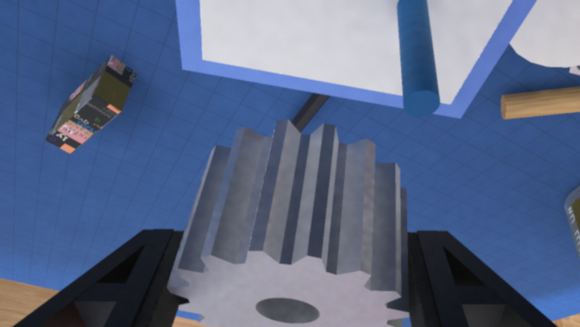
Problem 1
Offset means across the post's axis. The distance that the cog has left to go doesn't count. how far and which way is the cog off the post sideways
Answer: 22.3 mm left

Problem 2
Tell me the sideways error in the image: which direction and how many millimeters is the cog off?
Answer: Left, 22.3 mm

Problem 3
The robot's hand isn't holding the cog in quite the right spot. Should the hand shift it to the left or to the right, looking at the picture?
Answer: It should shift it to the right.

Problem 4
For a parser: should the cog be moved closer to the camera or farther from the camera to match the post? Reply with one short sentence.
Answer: It should be moved farther from the camera.

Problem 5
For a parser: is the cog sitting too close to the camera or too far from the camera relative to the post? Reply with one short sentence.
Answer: It is too close to the camera.

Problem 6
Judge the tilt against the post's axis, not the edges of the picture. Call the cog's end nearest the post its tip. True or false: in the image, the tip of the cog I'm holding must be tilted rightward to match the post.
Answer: False

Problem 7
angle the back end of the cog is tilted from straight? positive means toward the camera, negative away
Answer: +3°
